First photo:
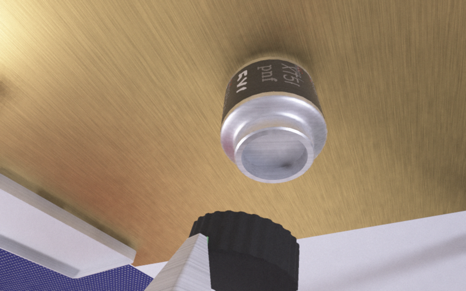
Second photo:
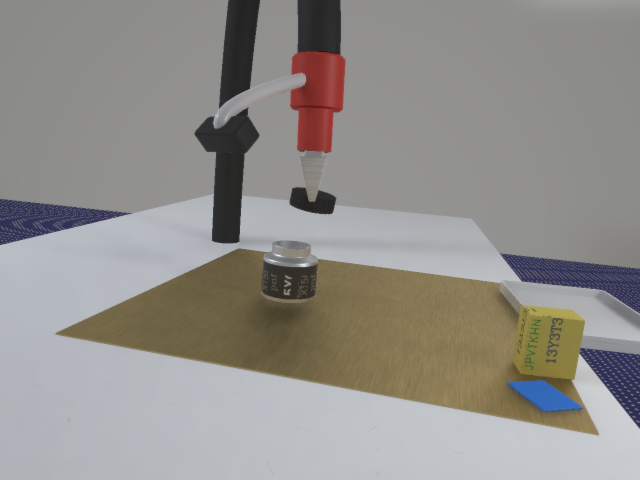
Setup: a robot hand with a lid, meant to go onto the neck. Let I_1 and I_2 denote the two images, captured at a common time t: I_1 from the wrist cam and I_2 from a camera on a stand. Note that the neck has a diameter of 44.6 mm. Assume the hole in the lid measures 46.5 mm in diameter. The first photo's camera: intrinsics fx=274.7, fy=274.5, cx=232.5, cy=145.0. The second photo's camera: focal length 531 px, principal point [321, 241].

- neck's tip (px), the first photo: [274, 158]
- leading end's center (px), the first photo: [244, 241]
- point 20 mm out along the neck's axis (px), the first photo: [276, 187]
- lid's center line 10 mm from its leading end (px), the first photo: [240, 262]
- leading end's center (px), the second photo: [311, 207]
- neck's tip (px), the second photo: [291, 244]
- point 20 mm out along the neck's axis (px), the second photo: [293, 227]
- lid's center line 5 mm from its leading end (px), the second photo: [312, 203]
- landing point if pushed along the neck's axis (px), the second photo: [308, 245]
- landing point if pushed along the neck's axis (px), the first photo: [245, 171]
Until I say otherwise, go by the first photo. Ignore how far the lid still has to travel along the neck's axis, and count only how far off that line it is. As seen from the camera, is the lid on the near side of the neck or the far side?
far
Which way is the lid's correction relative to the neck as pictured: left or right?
Right
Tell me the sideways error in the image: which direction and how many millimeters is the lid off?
Left, 16.3 mm
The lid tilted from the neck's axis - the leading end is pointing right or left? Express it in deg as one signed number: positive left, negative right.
-9
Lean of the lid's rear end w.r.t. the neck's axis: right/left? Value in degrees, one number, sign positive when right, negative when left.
-9
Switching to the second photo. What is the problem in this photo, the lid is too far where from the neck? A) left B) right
B
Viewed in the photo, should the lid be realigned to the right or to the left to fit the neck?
Left
